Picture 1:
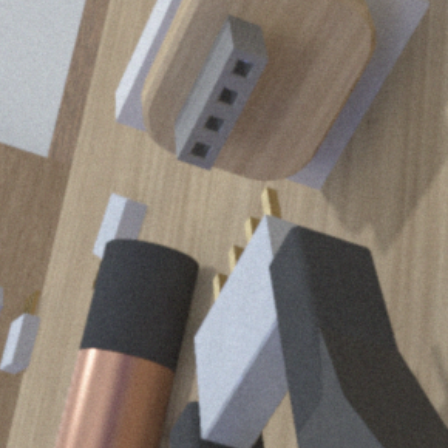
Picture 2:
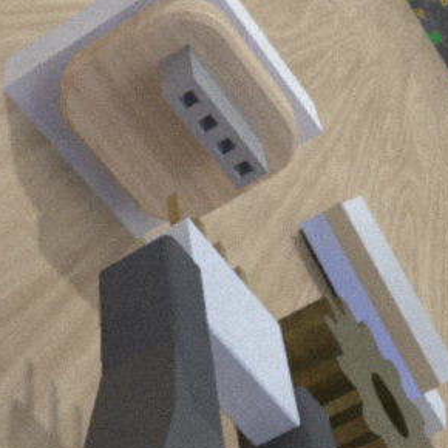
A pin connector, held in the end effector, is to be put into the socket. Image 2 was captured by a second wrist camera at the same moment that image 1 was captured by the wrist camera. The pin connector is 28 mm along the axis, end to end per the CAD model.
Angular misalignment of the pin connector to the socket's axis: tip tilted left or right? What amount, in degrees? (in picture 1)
0 degrees
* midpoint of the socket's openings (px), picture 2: (216, 135)
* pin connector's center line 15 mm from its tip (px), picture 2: (218, 310)
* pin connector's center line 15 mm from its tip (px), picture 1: (254, 311)
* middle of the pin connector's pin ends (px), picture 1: (244, 236)
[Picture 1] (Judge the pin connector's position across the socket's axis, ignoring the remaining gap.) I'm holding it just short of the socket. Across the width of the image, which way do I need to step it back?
To the left.
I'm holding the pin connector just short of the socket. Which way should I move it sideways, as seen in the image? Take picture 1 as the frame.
Left.
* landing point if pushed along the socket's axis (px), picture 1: (229, 132)
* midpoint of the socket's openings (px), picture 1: (221, 111)
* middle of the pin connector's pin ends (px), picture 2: (206, 235)
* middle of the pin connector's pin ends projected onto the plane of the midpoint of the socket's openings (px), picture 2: (191, 131)
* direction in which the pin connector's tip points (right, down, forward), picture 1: [-0.01, -0.55, 0.83]
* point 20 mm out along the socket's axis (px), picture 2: (231, 214)
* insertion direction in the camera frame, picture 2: [-0.01, -0.55, 0.83]
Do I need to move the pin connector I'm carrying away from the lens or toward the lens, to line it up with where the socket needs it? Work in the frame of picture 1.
I need to move it toward the lens.
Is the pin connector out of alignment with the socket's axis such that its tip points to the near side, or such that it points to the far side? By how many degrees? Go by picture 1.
0 degrees
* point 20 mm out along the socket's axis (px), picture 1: (231, 189)
